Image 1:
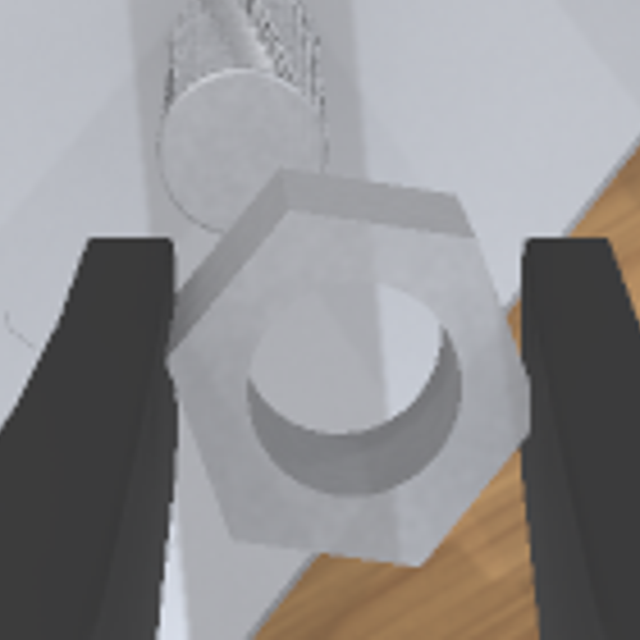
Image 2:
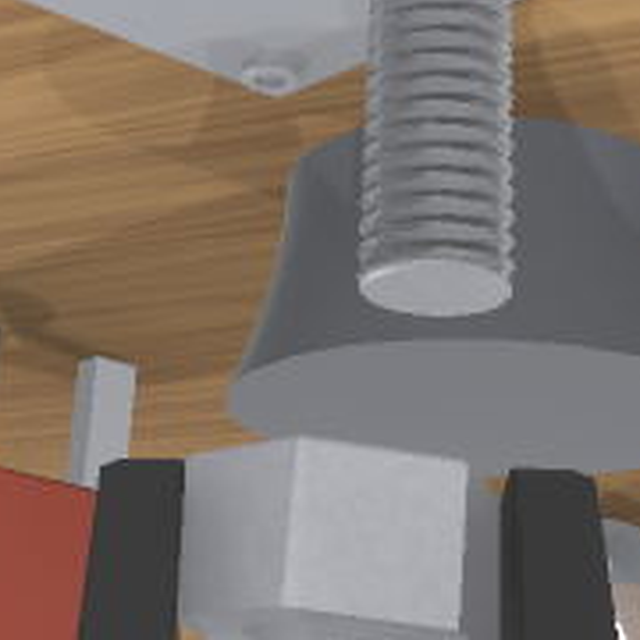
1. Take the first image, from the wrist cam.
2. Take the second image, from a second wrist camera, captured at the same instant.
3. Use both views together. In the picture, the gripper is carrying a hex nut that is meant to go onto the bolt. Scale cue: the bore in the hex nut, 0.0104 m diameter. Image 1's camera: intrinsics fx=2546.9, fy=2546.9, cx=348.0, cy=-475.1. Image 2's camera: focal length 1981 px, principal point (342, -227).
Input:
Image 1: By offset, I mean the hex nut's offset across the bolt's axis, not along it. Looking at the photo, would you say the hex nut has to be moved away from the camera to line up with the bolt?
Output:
No
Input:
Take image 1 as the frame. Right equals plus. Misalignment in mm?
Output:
5.0 mm
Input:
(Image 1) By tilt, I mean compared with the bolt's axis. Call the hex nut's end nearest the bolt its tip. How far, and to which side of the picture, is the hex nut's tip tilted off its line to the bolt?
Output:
3° to the left
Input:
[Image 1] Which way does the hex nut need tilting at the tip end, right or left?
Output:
Right
